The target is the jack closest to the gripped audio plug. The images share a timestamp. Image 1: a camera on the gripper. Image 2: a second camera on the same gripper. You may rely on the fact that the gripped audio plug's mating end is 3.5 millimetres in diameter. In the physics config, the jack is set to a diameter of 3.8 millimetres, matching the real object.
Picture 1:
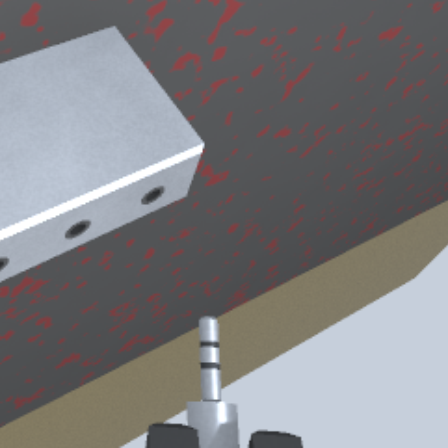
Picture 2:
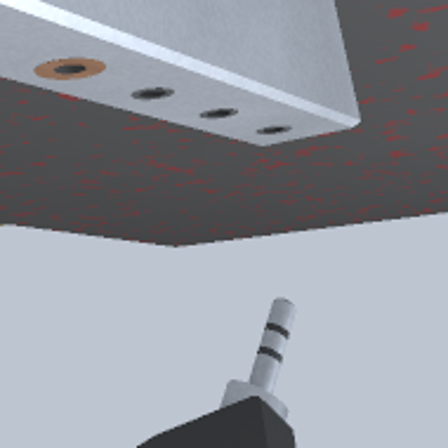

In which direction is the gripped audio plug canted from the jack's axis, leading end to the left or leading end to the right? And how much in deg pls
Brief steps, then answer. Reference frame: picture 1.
Leading end at (208, 317)
20 mm back along its center line: (213, 443)
If it were straight, that would be at (277, 425)
The difference has a component of 64.2 px to the left
At about 5.89 px/mm, that's 64.2 / 5.89 = 10.9 mm
Its tail end leans asin(10.9 / 20) = 33° that way, so its leading end points to the right
=> 33° right
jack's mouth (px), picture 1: (152, 195)
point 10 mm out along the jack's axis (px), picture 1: (179, 235)
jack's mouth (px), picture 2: (273, 130)
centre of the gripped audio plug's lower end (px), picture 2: (285, 302)
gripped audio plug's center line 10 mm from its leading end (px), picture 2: (265, 368)
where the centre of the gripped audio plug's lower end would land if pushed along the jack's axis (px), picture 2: (256, 128)
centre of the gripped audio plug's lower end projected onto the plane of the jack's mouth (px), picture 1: (136, 205)
